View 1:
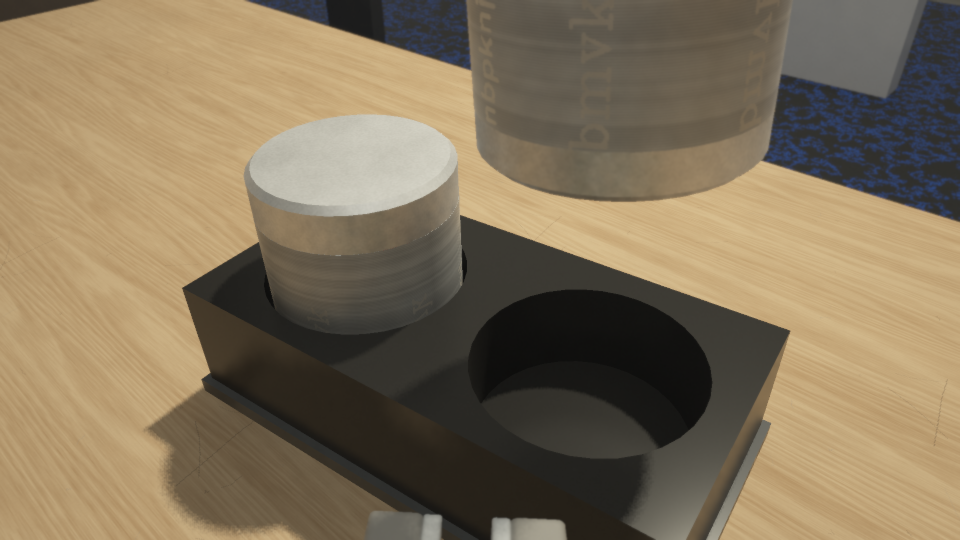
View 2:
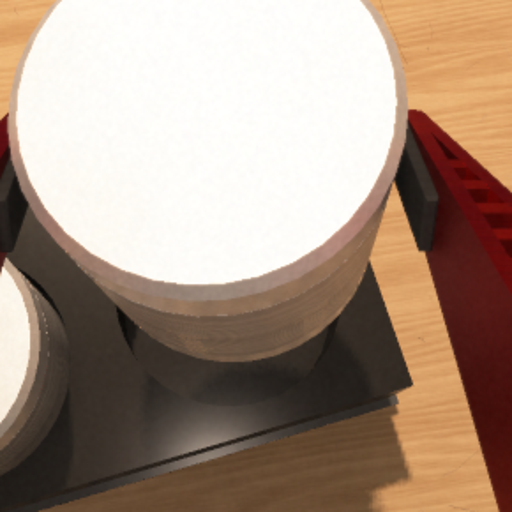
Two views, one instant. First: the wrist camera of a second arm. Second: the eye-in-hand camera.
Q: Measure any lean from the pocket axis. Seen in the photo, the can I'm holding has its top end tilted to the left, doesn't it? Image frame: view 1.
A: Yes
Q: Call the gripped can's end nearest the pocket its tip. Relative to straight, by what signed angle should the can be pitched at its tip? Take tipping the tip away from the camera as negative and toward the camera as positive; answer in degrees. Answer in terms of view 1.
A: -3°
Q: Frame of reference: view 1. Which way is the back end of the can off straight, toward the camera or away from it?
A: Away from the camera, by 3°.
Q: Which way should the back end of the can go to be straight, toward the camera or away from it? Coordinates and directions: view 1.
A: Toward the camera, by 3°.
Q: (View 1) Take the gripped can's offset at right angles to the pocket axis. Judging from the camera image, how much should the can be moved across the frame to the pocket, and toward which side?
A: 1.7 mm toward the left
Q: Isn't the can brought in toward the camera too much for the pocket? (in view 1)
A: No
